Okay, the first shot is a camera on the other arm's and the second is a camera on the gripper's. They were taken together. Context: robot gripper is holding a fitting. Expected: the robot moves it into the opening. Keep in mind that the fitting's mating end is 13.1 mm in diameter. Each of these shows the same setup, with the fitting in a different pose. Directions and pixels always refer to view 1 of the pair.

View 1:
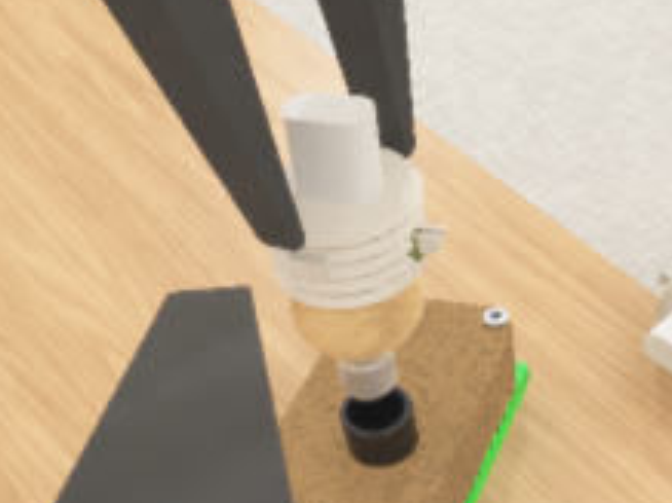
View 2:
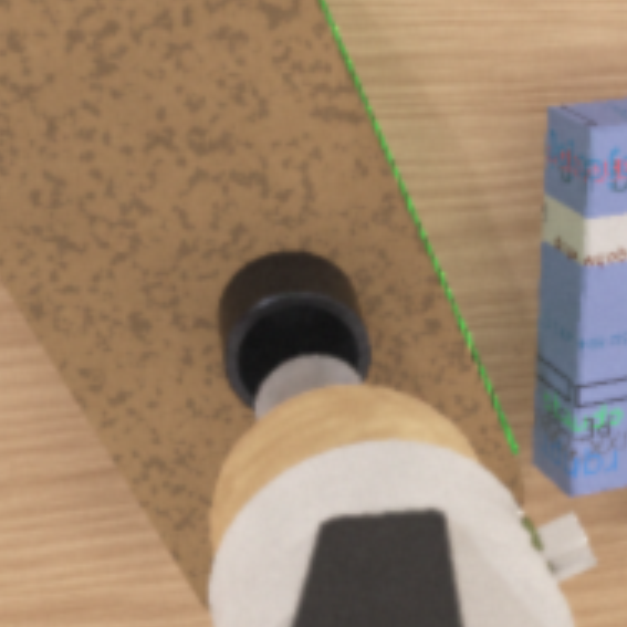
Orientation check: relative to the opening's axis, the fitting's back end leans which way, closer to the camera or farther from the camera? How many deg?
Closer, 2°
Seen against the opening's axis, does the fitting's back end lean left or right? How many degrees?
Right, 3°
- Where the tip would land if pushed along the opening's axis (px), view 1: [375, 409]
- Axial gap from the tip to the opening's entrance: 10.0 mm

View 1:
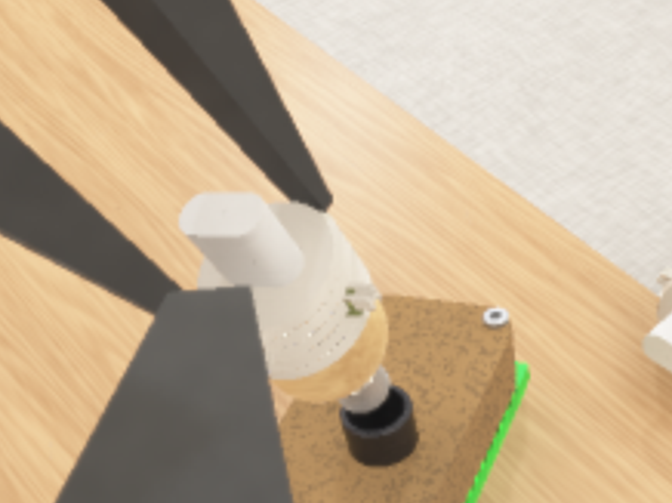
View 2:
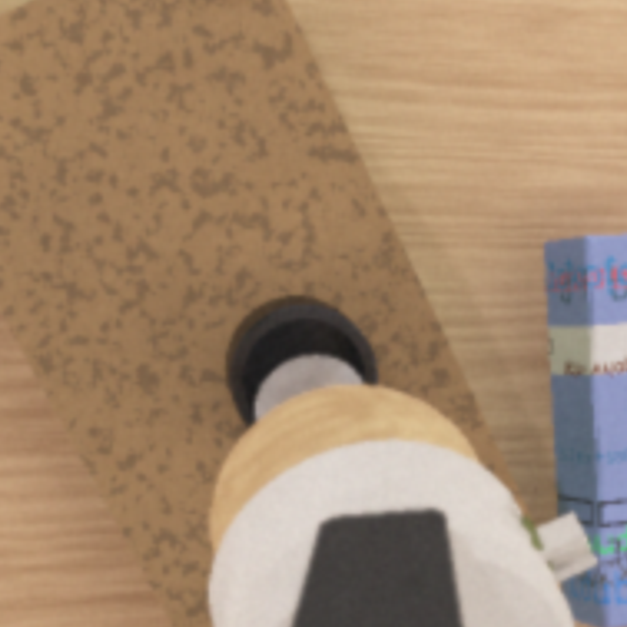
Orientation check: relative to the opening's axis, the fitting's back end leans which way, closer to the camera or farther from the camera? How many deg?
Closer, 14°
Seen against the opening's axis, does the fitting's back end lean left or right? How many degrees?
Left, 14°
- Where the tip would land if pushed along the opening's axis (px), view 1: [370, 411]
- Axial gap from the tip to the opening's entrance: 8.0 mm

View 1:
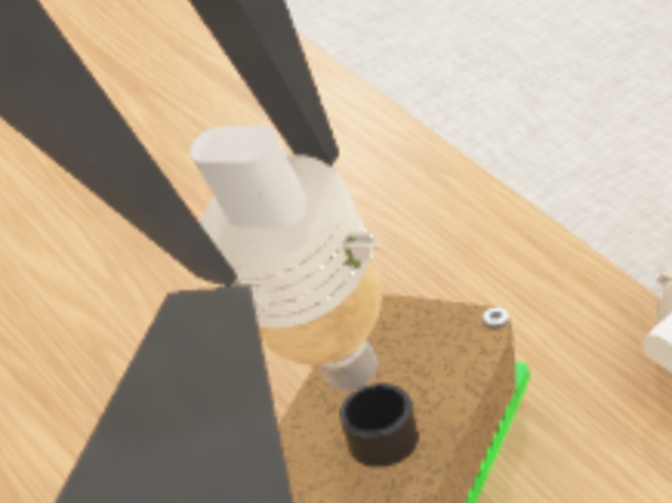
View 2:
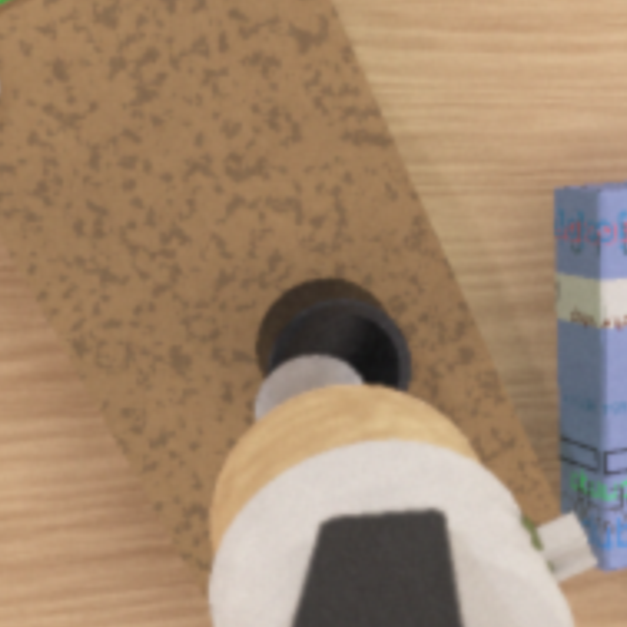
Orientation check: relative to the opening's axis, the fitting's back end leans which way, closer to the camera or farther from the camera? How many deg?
Closer, 7°
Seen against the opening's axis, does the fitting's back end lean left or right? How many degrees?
Left, 9°
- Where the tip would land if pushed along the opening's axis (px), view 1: [359, 399]
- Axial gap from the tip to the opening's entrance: 10.5 mm

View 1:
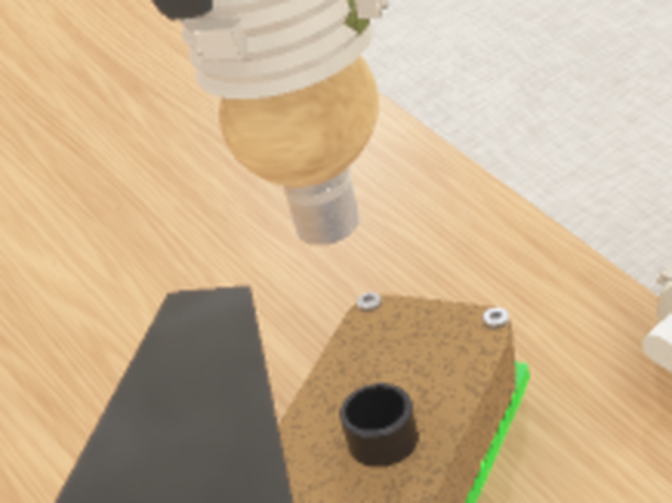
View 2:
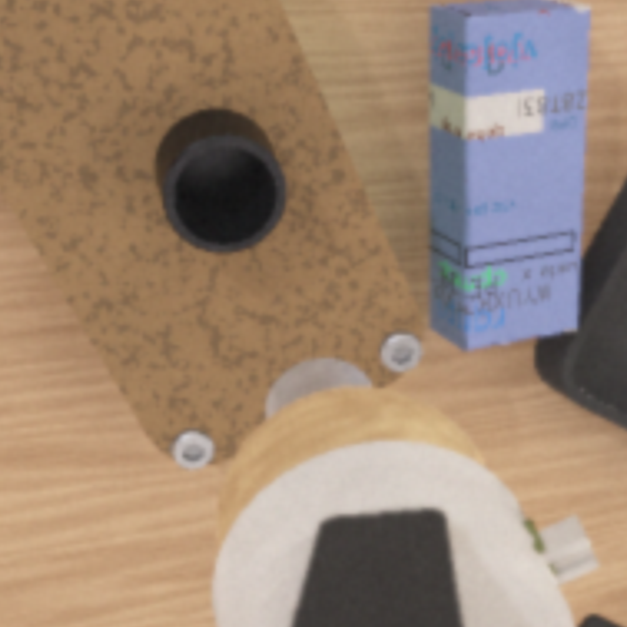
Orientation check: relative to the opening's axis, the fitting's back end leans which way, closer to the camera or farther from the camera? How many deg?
Farther, 1°
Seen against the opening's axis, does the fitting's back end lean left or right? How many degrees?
0°
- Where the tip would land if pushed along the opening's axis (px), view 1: [375, 422]
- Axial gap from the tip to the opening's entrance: 57.8 mm

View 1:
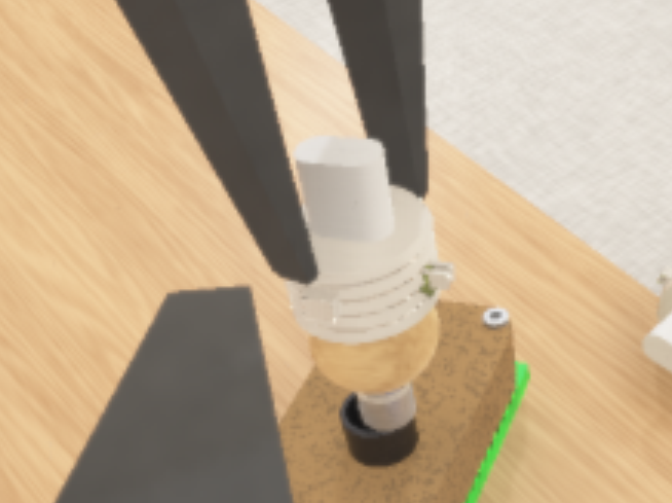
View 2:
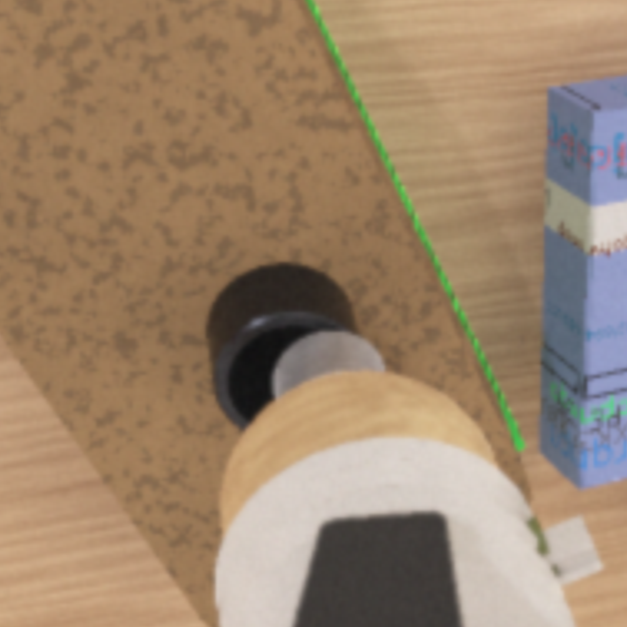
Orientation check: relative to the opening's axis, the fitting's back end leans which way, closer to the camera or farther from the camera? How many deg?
0°
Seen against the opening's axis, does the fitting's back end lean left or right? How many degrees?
Right, 1°
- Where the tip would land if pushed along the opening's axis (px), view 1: [389, 414]
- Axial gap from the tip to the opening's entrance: 0.9 mm
